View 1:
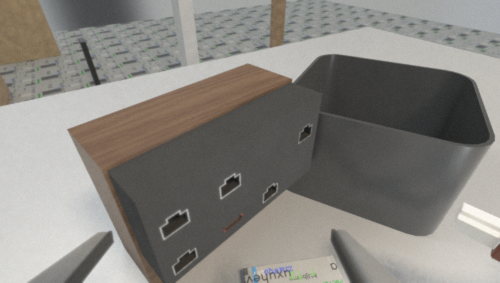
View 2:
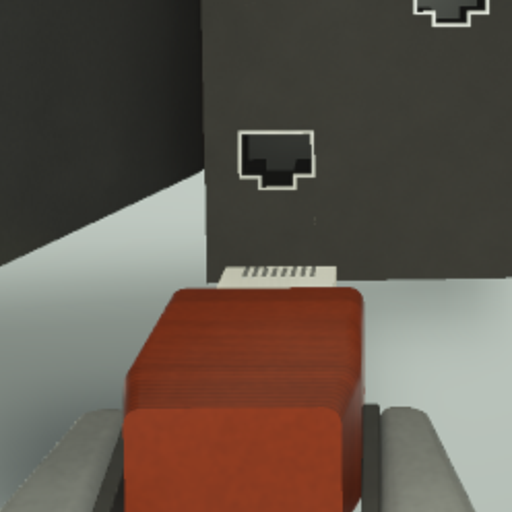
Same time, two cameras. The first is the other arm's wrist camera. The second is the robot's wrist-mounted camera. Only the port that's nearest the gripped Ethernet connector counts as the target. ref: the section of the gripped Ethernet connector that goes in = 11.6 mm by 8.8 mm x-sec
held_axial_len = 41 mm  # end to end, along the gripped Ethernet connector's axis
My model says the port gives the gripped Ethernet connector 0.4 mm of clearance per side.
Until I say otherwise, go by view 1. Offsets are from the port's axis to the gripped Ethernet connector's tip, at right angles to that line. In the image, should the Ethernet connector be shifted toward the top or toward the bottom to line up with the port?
Toward the top
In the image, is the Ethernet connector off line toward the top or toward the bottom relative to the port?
Toward the bottom
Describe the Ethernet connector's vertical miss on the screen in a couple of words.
Too far down
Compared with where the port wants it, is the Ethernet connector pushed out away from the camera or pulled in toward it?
Pulled in
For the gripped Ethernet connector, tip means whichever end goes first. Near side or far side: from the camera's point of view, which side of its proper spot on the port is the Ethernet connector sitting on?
Near side
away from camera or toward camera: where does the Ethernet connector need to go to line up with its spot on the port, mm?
away from camera, 4 mm
